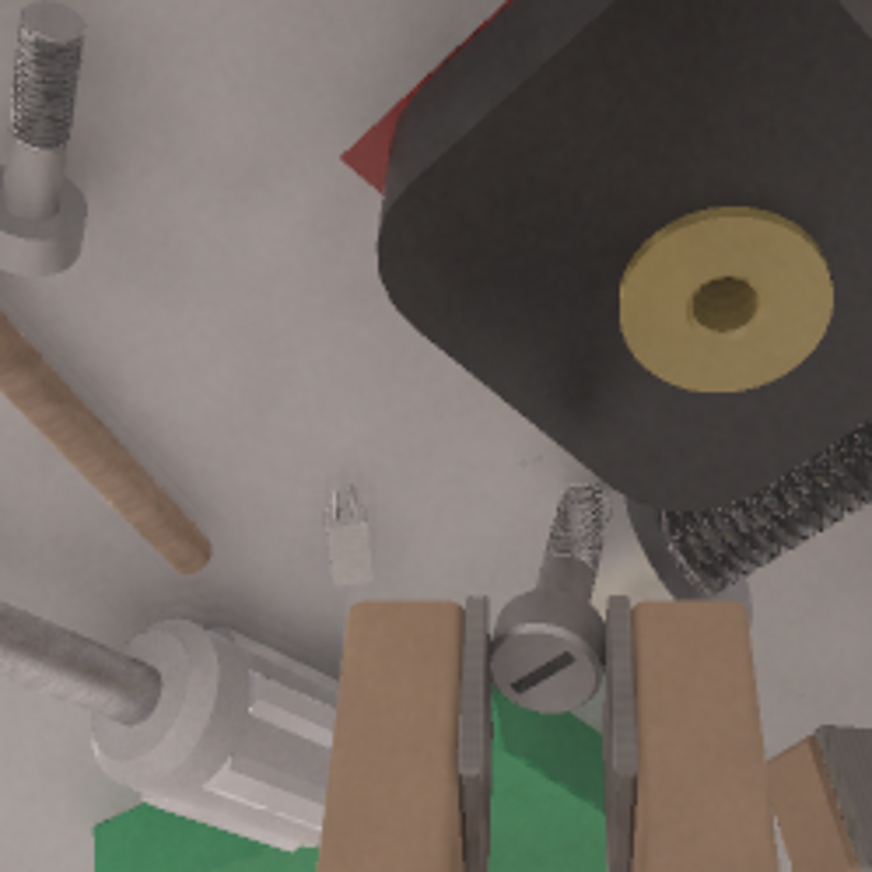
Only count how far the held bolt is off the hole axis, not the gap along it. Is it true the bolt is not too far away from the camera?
No
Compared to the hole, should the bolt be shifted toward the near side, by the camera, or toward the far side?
Toward the near side, 20 mm.
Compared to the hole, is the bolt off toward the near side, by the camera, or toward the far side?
Toward the far side, 20 mm.
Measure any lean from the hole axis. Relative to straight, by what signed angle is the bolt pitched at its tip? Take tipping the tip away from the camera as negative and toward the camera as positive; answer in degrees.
-8°
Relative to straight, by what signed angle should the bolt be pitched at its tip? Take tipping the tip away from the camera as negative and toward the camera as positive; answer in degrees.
+8°
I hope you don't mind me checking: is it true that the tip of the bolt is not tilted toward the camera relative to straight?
Yes
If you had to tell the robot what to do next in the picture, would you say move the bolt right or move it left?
I'd say move it right.
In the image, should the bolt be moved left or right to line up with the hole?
Right
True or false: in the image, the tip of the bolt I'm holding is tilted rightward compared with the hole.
True
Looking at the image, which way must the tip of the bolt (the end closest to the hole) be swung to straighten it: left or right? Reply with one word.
left
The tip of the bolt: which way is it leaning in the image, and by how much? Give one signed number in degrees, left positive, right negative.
-9°
